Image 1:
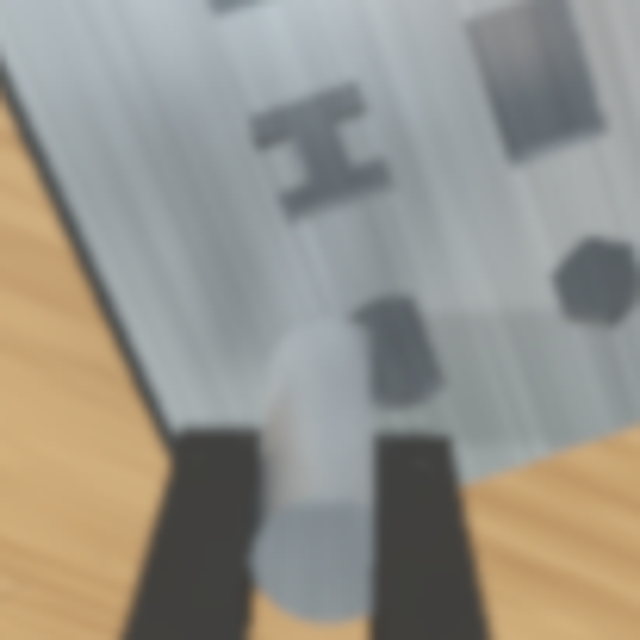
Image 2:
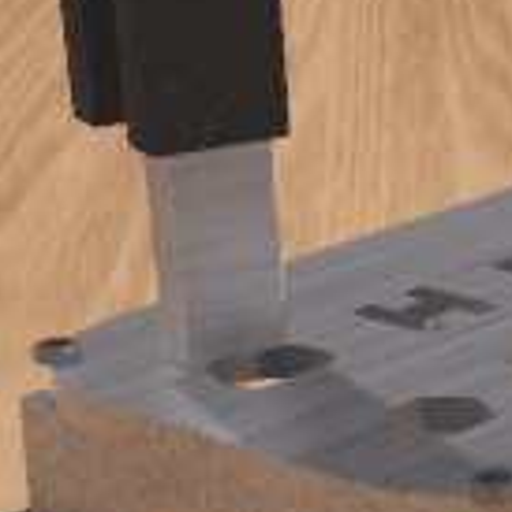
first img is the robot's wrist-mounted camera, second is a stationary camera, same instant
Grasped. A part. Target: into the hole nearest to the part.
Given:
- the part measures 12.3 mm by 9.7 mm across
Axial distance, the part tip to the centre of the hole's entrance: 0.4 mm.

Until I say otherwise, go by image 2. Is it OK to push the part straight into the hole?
No. Turn the part 22° counterclockwise, as seen from its back end. Move the part 4.4 mm right and 5.3 mm to the near side. Then guide it straight in.

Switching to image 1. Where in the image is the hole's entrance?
(396, 353)

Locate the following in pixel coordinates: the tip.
(331, 374)

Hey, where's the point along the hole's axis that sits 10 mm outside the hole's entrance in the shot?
(403, 392)

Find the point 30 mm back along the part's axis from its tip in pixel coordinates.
(329, 516)

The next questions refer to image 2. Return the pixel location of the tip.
(226, 346)

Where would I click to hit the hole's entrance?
(272, 365)

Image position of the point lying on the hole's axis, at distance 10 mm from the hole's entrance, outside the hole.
(267, 268)

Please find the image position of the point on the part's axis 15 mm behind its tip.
(212, 200)

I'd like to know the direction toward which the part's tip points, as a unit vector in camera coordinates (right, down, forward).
[0.06, 0.95, 0.29]

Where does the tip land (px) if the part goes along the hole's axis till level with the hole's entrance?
(226, 350)

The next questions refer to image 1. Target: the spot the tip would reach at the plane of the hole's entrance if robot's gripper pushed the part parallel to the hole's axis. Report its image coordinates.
(331, 372)
